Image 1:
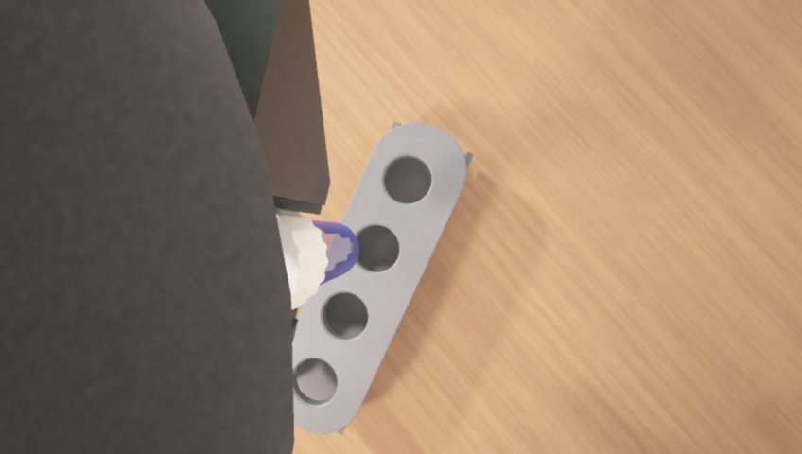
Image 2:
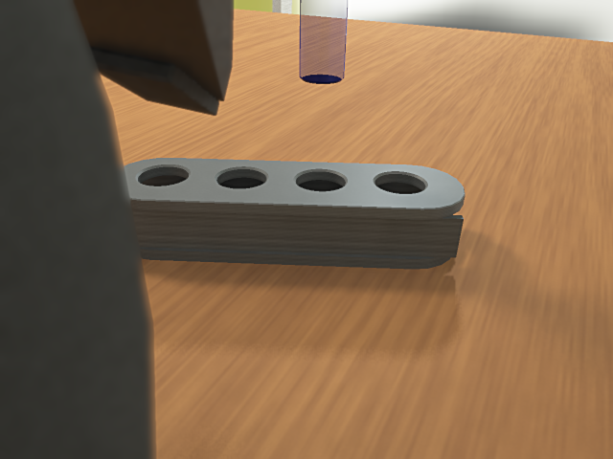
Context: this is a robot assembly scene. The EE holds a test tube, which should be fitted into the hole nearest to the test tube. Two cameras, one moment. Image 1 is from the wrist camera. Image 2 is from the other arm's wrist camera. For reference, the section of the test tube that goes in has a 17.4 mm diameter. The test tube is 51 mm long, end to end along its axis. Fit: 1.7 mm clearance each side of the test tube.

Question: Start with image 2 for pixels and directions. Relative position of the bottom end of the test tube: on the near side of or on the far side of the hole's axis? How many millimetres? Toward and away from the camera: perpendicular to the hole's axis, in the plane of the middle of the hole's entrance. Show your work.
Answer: Tip at (321, 79), hole at (320, 179)
Gap along the axis ≈ 39.6 mm
Pushed straight in, it lands at (318, 173)
Its miss has a component of 6.4 px to the far side
Scale that way ≈ 0.98 px/mm
Offset = 6.4 / 0.98 = 6.5 mm
Answer: 6.5 mm to the far side

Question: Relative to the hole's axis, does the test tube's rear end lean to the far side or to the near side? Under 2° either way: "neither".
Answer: neither
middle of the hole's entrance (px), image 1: (375, 248)
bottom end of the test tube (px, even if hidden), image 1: (333, 249)
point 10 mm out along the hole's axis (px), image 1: (371, 250)
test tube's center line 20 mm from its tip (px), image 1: (309, 253)
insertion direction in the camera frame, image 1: [0.13, 0.00, 0.99]
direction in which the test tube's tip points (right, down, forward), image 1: [0.13, 0.00, 0.99]
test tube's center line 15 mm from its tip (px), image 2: (322, 38)
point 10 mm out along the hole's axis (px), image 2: (321, 157)
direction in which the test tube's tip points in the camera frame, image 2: [-0.02, 0.86, 0.50]
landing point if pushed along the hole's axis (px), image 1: (361, 244)

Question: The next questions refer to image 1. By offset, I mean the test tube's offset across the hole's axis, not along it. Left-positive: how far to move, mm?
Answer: -6.4 mm
